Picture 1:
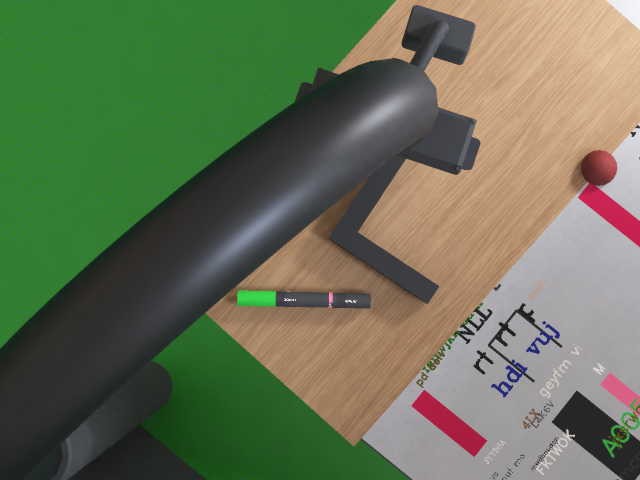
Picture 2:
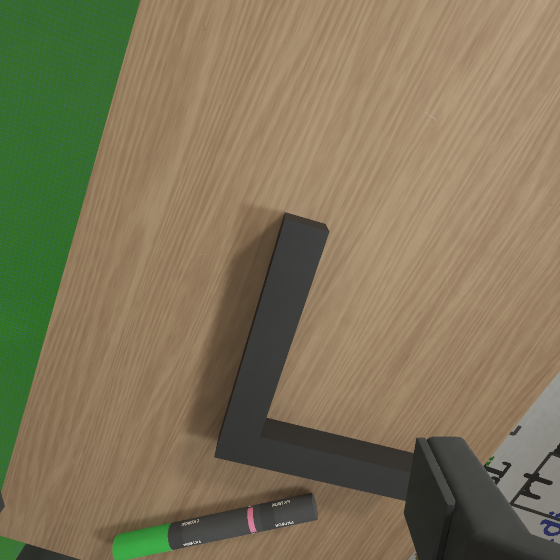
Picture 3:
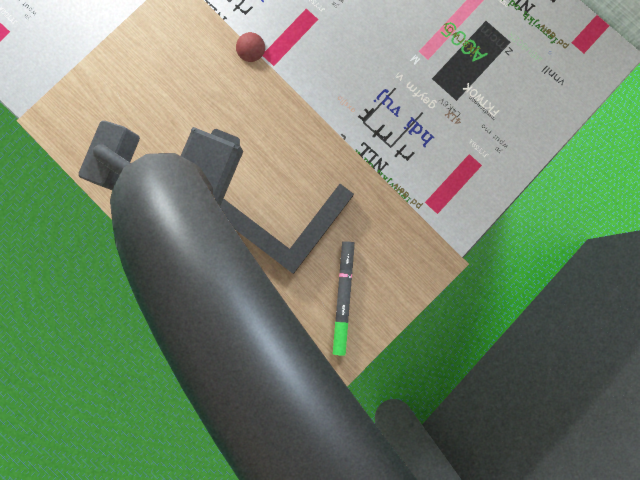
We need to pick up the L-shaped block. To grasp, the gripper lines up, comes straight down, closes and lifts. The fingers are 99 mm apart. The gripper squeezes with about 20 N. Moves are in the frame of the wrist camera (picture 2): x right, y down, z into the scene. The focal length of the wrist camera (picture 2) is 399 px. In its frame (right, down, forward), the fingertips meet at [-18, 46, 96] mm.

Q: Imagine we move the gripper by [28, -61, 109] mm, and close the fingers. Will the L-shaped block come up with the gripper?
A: Yes.

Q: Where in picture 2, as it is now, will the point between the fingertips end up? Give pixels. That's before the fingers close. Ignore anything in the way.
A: [297, 250]

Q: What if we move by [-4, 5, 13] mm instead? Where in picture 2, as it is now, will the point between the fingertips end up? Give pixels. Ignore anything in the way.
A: [197, 468]

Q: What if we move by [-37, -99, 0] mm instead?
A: [49, 57]

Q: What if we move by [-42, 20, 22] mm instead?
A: [75, 503]

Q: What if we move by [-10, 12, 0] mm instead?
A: [159, 520]
